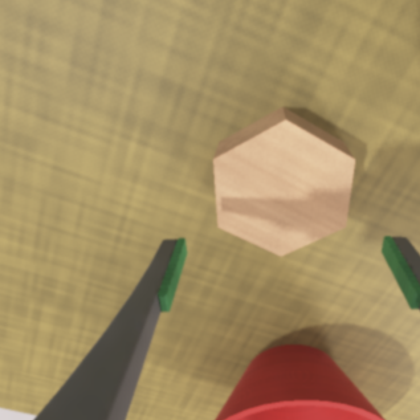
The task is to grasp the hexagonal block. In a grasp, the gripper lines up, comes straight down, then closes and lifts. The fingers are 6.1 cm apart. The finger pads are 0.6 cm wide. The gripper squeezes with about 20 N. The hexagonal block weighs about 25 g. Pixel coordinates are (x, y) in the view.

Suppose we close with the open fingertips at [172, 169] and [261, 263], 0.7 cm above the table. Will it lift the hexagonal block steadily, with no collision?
No.
